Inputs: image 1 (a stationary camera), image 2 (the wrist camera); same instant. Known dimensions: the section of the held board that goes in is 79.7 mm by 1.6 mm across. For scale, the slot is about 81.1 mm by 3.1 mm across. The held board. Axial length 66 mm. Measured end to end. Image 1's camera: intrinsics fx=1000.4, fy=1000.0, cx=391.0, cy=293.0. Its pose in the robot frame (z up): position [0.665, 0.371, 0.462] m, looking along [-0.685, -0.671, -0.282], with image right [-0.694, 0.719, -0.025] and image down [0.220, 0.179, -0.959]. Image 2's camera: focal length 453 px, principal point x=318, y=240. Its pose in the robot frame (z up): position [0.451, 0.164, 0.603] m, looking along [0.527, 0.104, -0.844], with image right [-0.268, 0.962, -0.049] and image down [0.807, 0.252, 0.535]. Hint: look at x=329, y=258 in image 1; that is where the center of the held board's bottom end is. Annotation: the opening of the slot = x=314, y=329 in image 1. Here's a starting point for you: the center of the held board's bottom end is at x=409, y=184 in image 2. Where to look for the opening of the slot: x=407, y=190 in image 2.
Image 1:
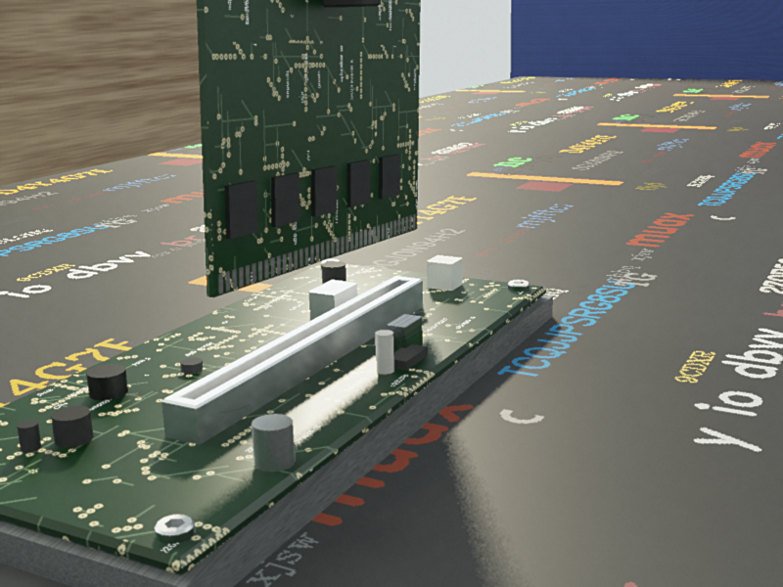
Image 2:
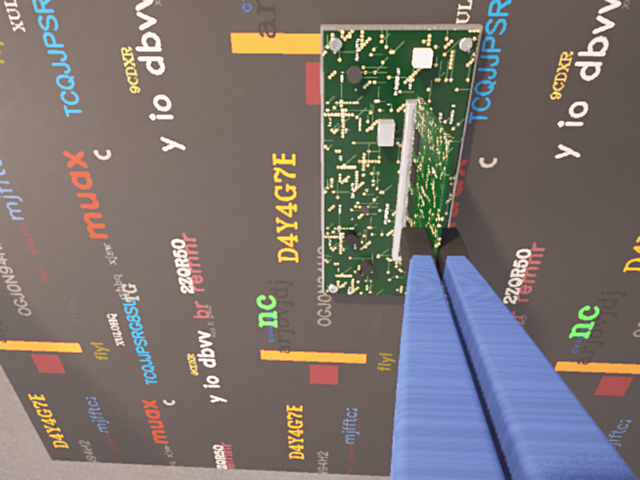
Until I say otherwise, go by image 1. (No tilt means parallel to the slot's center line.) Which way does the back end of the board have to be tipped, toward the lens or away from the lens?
Toward the lens
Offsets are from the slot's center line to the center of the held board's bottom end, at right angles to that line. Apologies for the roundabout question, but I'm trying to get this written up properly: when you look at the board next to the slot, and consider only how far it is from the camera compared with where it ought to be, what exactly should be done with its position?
Move it closer to the camera
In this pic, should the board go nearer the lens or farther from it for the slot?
Nearer
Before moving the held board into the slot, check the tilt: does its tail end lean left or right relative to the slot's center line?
Right
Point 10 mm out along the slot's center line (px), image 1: x=311, y=281
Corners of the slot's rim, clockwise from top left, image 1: x=181, y=395, x=397, y=279, x=409, y=280, x=195, y=398
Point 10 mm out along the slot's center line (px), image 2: x=410, y=199
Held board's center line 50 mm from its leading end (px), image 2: x=428, y=235
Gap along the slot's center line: 12.6 mm
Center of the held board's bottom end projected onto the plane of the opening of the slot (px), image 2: x=406, y=173
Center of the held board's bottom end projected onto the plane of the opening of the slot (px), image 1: x=331, y=315
